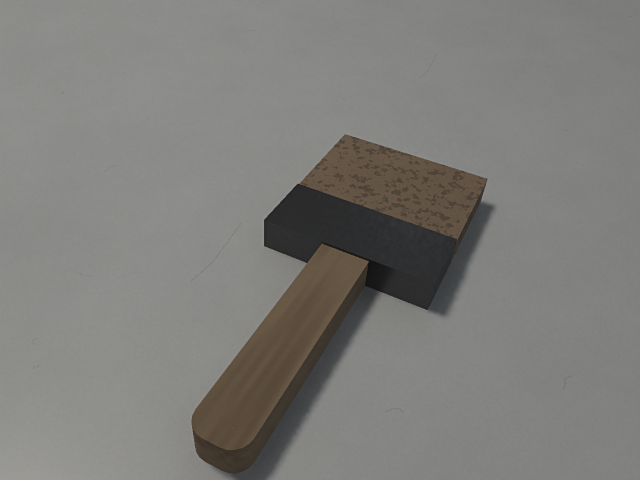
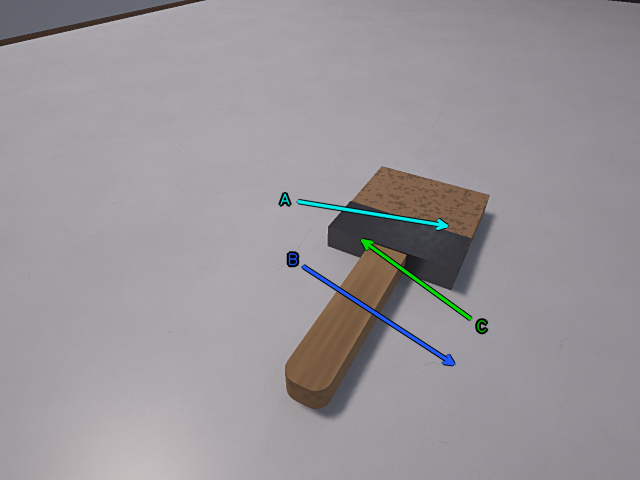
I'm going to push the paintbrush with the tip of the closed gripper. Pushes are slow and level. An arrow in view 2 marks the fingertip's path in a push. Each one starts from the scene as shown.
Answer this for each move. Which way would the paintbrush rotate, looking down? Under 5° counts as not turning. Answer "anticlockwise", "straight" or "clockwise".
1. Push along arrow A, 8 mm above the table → clockwise
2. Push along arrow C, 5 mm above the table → clockwise
